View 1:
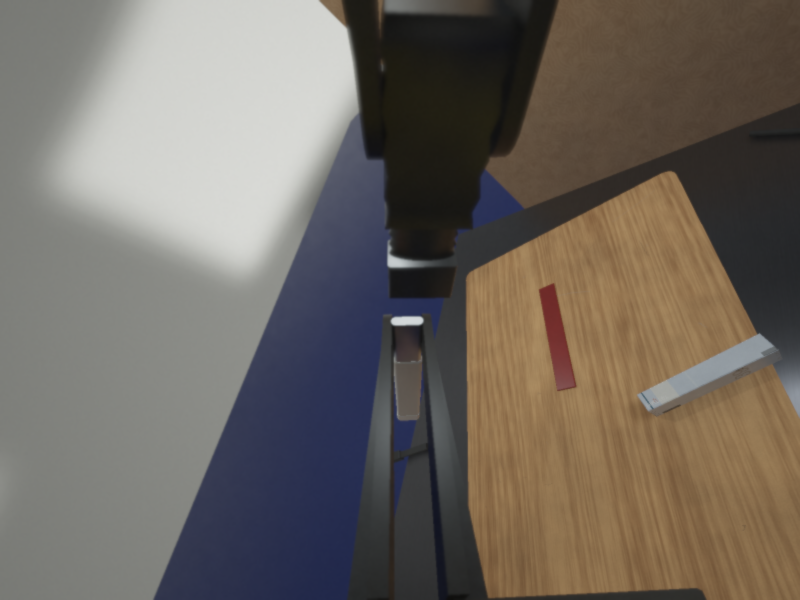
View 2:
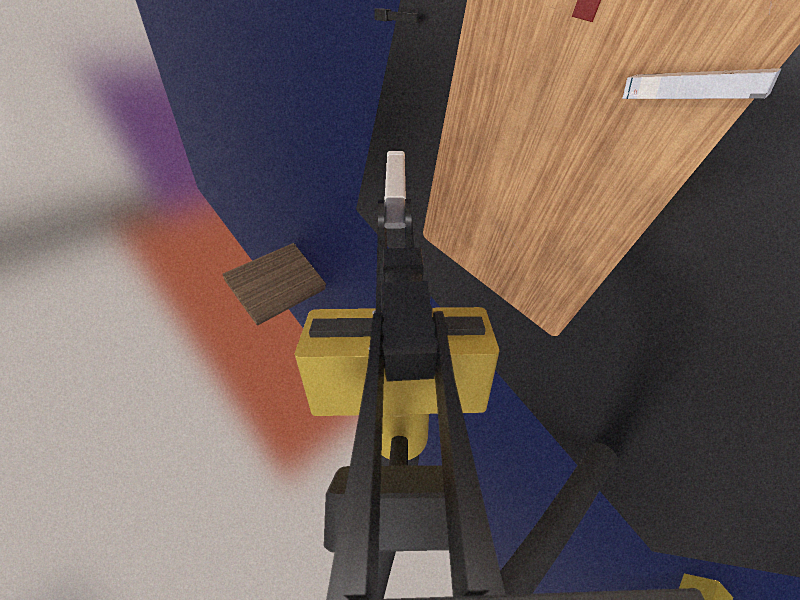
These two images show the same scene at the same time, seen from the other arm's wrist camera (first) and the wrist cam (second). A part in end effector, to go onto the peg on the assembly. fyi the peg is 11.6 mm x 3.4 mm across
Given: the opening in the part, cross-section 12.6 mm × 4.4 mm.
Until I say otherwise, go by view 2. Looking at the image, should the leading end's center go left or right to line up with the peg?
Left

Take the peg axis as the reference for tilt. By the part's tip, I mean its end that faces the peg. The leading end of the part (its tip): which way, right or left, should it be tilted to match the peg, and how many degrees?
Right, 2.2°

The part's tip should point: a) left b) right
b

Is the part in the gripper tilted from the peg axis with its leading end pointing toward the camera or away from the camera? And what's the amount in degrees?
Toward, 0.5°

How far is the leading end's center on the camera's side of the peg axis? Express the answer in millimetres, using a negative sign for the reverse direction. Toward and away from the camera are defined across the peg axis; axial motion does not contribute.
-3.2
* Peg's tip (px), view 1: (407, 320)
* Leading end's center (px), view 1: (418, 285)
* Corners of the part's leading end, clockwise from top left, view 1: (388, 273), (447, 272), (451, 298), (388, 299)
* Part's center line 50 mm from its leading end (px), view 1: (434, 114)
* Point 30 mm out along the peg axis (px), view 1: (406, 263)
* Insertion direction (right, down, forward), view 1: [0.00, 0.61, 0.79]
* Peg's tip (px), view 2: (394, 225)
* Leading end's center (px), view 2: (402, 256)
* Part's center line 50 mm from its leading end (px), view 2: (408, 332)
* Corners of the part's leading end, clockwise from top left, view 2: (382, 248), (421, 246), (420, 263), (384, 265)
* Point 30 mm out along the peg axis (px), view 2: (394, 259)
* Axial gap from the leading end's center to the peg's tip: 23.4 mm
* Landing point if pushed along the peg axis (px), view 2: (401, 230)
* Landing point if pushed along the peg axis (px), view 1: (417, 327)

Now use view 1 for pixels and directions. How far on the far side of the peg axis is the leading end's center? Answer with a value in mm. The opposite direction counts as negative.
-3.1

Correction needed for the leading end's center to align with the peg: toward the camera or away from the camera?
Away

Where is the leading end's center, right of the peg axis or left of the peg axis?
Right

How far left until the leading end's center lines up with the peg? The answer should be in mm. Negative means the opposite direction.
3.9
